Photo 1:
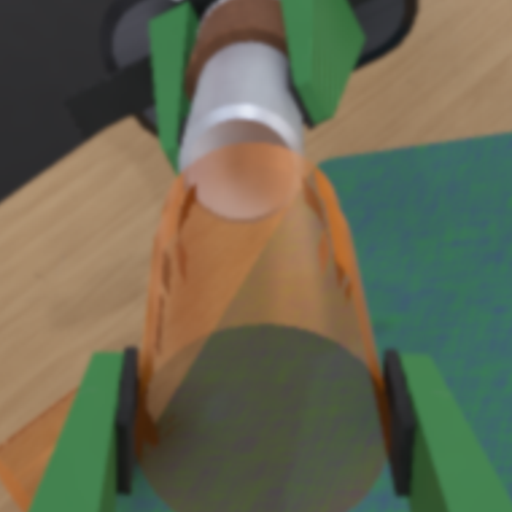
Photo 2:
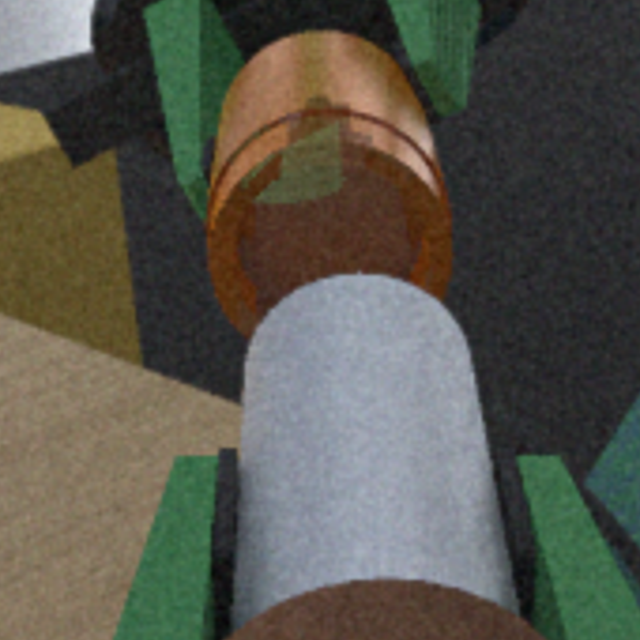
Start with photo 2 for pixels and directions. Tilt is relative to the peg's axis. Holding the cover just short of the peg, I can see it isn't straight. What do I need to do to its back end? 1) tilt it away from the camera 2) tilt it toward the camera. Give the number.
2

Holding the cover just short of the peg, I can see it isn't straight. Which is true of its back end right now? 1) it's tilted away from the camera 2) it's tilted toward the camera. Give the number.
1

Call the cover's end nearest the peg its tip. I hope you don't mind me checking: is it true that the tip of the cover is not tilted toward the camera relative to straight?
No

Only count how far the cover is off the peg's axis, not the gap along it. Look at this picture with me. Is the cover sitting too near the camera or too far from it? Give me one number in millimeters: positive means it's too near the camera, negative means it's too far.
-1 mm

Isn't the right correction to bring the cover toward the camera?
Yes

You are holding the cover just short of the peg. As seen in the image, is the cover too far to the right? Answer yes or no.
No

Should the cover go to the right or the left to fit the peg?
It should go to the right.
